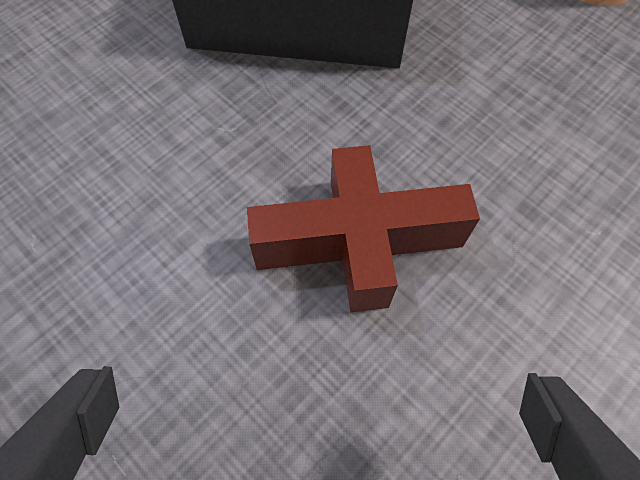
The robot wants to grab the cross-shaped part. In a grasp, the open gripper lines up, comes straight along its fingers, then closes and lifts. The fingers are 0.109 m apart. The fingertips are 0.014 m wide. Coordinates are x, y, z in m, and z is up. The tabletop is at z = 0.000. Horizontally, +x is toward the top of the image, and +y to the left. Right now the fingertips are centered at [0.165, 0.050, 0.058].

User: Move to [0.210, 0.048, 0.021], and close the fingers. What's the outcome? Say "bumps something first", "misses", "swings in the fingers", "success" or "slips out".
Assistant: success
